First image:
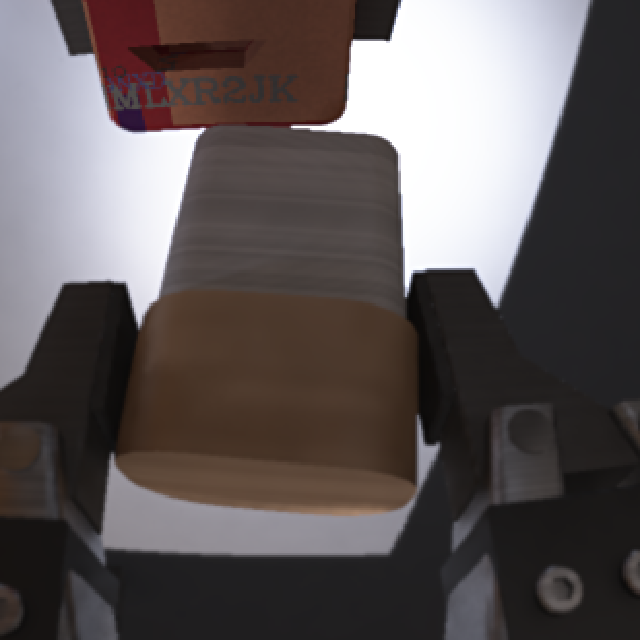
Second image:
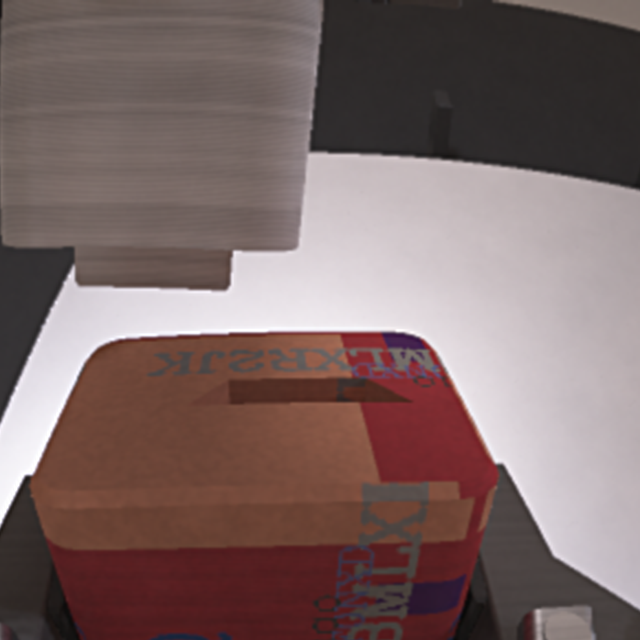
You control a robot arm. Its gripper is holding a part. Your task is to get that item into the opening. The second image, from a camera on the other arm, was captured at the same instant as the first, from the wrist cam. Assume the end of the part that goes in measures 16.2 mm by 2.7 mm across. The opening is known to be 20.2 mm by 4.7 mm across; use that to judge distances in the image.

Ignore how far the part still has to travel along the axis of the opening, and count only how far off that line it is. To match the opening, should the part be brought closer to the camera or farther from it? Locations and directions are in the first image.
Closer
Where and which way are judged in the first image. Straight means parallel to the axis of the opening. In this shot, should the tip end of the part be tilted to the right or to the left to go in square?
It should be tilted to the left.
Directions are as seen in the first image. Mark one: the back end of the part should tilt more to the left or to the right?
right
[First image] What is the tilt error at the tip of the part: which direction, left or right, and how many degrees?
Right, 5°
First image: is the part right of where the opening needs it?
yes
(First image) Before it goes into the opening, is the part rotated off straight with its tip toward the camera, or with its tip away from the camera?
It's rotated with its tip toward the camera.
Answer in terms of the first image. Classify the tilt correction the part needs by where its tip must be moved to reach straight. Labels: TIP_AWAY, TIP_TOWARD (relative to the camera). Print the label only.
TIP_AWAY
